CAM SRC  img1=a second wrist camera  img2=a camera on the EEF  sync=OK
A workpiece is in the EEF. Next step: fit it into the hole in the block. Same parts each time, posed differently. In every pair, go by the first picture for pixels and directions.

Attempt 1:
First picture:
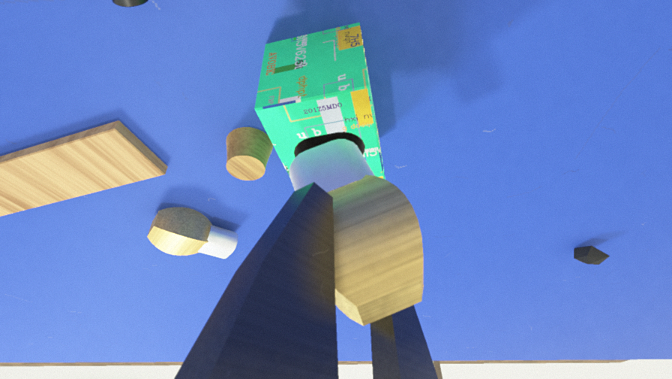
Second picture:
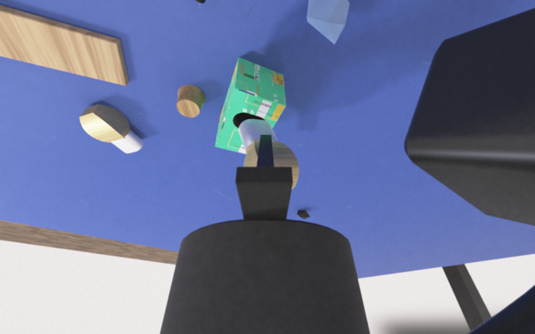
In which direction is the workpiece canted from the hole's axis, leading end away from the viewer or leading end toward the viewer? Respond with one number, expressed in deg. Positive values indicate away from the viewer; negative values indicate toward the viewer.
7

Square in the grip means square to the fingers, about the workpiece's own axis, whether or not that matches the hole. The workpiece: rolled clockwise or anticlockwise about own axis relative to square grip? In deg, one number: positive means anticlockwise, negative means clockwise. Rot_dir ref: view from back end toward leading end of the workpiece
-24

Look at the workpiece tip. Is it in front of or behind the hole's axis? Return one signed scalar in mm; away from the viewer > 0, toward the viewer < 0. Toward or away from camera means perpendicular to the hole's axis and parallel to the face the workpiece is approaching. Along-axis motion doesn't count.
-10.5

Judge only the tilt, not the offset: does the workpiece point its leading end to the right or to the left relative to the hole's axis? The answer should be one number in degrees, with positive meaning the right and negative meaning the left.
-17

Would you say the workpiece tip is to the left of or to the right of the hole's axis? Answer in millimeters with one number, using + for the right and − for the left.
-2.1

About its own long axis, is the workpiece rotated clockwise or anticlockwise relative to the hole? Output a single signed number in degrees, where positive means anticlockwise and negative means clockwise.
-2

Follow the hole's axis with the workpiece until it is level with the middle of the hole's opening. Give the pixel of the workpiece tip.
(323, 131)

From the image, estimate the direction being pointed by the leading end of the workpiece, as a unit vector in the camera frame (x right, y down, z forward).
[-0.32, -0.67, 0.67]

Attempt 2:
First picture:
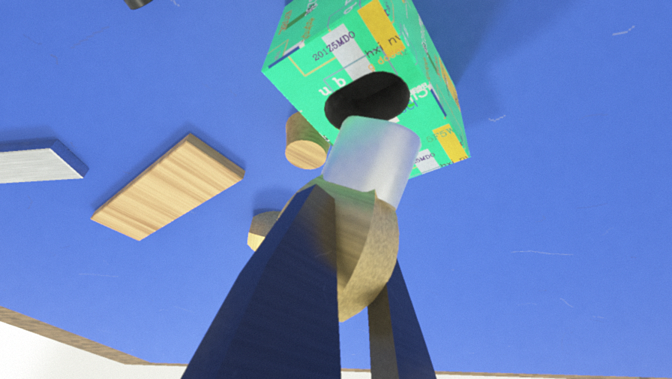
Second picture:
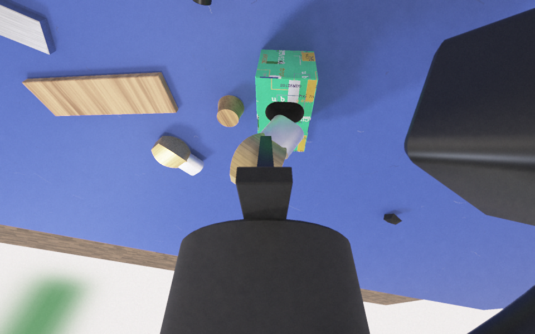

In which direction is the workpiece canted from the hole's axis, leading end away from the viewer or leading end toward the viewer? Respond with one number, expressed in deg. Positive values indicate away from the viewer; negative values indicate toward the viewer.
-28

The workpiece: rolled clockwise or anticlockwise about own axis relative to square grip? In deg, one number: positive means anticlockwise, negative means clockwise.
-12

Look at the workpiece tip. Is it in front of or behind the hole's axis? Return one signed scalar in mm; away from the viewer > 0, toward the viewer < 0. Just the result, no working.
1.1

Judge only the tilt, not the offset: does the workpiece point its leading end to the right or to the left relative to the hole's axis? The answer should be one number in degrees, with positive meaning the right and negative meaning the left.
21

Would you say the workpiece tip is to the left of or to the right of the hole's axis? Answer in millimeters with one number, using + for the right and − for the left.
5.1

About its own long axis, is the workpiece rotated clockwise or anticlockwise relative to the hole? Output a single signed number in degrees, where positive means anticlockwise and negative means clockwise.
-11

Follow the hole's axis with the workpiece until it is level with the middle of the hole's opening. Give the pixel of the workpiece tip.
(382, 107)

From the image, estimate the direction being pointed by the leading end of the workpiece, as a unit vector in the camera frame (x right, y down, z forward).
[0.39, -0.91, 0.14]
